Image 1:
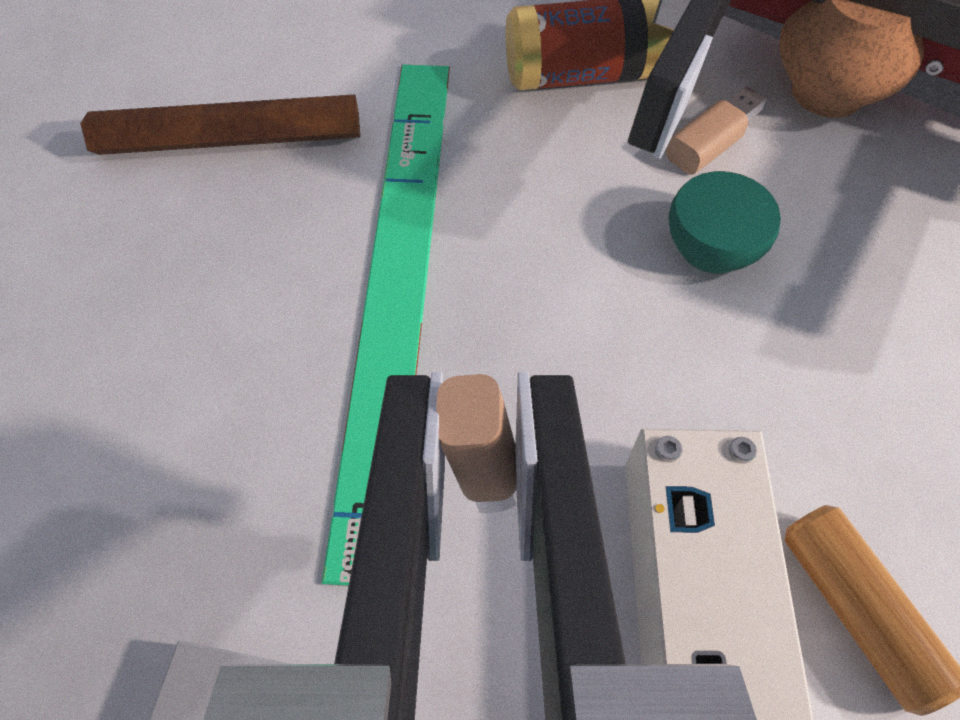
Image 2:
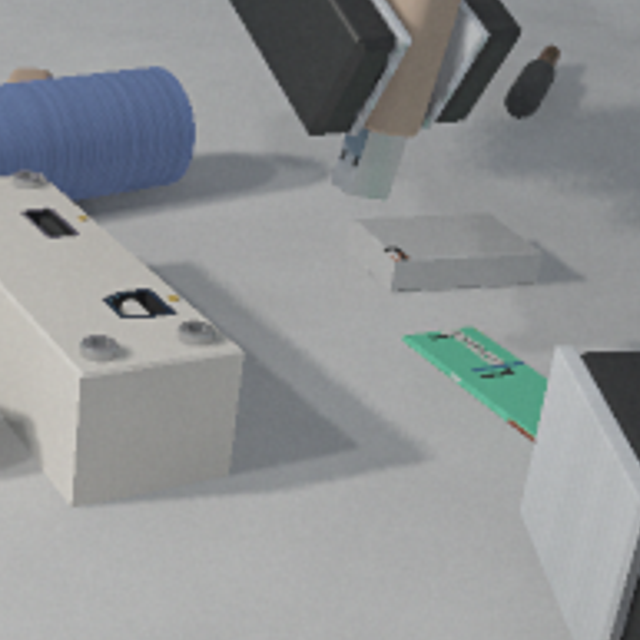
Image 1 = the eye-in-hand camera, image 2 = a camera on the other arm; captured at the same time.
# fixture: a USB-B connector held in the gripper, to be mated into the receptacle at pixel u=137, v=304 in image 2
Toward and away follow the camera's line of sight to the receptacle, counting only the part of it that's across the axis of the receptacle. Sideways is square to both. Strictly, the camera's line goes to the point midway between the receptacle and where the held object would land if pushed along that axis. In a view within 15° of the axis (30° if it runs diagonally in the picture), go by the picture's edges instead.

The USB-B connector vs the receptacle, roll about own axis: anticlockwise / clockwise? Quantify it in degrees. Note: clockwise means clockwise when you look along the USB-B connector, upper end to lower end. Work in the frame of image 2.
anticlockwise, 1°

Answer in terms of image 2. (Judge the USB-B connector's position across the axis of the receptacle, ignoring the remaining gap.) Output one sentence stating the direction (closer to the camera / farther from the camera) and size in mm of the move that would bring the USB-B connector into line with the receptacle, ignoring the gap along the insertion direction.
Move it 24.9 mm closer to the camera.

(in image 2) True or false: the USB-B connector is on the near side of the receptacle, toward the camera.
False

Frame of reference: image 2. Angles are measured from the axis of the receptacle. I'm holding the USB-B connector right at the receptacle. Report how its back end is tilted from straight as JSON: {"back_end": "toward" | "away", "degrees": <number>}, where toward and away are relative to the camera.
{"back_end": "away", "degrees": 4}

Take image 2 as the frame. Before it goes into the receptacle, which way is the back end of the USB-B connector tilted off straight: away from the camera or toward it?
The back end is tilted 4° away from the camera.

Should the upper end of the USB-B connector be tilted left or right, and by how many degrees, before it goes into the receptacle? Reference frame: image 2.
Left, 8 degrees

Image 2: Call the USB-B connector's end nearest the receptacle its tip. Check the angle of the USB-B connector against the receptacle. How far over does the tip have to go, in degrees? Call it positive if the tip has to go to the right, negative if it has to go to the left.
+8°

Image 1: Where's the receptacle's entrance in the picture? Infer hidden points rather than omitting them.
(690,509)

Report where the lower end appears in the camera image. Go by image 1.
(498,493)

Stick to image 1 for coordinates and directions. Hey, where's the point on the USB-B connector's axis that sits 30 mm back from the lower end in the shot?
(474,426)

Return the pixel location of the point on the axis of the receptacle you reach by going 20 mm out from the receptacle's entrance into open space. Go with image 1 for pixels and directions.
(714,475)

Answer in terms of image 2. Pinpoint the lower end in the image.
(356,190)

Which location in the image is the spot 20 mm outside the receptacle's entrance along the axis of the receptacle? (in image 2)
(146,188)

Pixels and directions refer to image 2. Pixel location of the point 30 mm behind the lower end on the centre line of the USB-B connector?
(410,18)

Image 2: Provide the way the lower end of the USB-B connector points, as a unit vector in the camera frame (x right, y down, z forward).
[-0.21, 0.89, 0.40]

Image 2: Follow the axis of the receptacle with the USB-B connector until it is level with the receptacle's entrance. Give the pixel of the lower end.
(344,268)

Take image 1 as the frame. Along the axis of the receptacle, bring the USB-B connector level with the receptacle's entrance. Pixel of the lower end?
(496,516)
